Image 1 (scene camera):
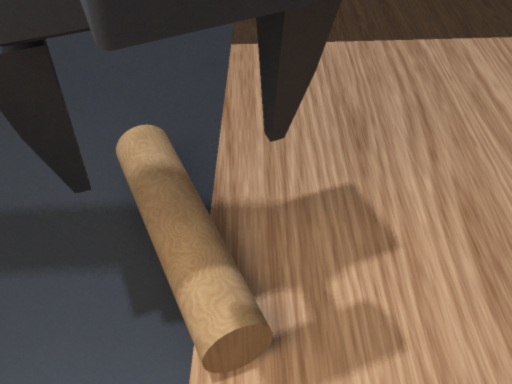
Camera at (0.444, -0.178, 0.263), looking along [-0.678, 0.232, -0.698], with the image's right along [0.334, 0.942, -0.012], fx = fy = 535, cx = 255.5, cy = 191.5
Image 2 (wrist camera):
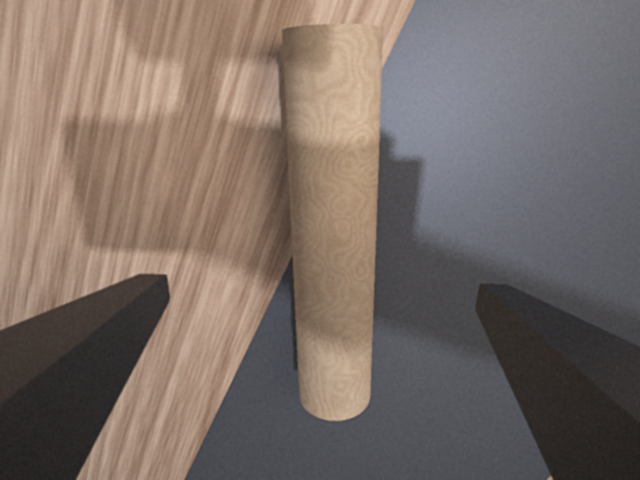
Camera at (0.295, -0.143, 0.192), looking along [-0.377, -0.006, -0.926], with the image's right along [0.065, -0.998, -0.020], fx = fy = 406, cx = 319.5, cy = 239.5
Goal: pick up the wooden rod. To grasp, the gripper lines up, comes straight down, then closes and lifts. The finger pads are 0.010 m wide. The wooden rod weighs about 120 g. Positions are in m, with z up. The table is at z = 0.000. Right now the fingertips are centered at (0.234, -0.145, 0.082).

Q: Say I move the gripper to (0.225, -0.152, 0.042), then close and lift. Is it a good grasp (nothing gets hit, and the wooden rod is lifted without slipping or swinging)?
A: No.

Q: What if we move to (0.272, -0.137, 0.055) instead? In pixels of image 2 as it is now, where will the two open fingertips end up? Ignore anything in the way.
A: (166, 146) and (449, 153)

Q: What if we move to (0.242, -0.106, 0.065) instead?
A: (69, 232) and (349, 240)
